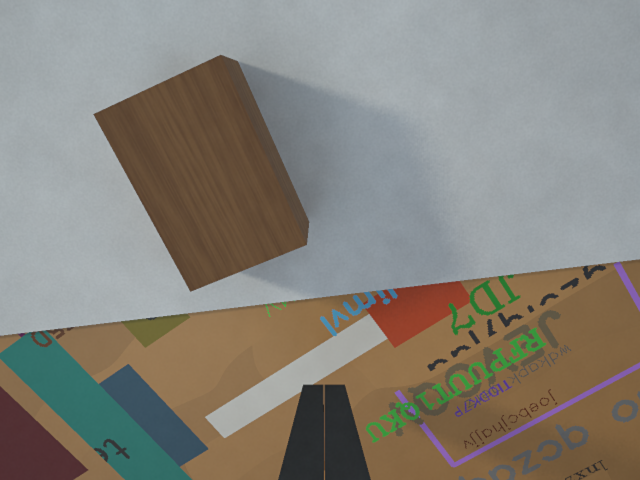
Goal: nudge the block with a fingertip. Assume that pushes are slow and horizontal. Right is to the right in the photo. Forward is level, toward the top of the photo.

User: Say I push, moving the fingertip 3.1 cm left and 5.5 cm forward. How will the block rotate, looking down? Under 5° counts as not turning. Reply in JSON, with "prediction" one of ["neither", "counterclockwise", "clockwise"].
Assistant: {"prediction": "clockwise"}

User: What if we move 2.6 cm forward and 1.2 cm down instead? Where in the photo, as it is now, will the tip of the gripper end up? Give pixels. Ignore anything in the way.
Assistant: (324, 310)

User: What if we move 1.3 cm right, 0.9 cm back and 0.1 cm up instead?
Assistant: (364, 425)

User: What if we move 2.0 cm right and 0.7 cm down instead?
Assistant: (382, 386)

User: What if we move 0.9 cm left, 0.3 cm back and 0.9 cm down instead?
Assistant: (296, 392)
